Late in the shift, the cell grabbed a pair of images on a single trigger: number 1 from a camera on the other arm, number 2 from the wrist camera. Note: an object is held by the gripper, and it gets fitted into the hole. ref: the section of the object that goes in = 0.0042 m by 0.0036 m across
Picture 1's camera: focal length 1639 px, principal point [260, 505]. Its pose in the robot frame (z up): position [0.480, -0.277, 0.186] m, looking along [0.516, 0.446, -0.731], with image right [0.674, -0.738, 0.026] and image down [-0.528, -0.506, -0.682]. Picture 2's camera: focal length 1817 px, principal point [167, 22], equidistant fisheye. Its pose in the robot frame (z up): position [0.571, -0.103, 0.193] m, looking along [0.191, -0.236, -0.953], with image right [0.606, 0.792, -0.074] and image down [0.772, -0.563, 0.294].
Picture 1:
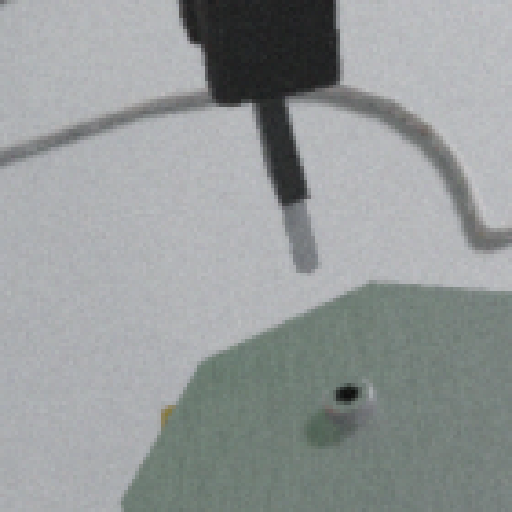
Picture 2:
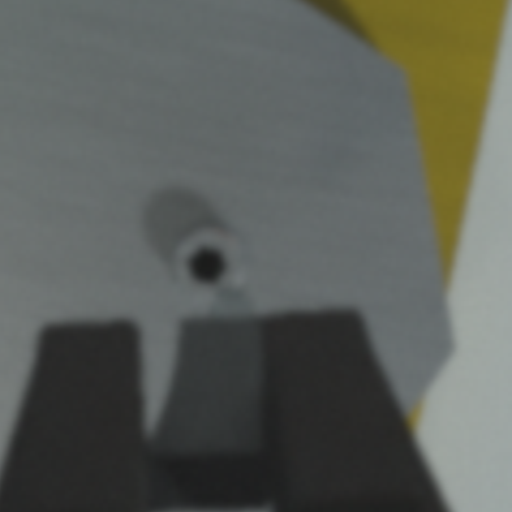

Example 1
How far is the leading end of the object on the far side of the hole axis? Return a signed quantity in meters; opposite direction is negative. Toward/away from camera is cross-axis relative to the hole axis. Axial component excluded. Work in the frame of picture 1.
0.0025

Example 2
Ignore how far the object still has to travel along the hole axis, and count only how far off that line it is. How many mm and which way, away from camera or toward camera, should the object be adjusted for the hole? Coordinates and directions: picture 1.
2.5 mm toward the camera.

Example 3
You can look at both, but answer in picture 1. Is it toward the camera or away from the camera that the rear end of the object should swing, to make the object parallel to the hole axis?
Away

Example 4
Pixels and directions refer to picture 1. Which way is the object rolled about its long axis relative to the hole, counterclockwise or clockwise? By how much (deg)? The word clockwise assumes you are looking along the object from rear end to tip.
Can't tell exactly from this view: probably between 3° clockwise and 24° counterclockwise. I'd look again from closer, or from another side.

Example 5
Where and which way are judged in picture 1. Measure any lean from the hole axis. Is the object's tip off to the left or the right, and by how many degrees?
The left, 2°

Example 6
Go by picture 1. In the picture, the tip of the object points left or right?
left
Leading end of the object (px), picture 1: [306, 265]
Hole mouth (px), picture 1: [347, 394]
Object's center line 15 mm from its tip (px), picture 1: [288, 185]
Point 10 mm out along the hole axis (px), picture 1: [334, 347]
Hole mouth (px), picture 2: [207, 265]
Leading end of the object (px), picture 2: [232, 302]
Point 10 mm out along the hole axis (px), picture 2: [207, 281]
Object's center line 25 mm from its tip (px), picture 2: [222, 368]
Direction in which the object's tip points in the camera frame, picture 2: [0.07, -0.07, 1.00]
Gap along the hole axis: 0.0248 m
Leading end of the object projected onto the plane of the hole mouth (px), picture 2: [229, 261]
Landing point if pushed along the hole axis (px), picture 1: [341, 385]
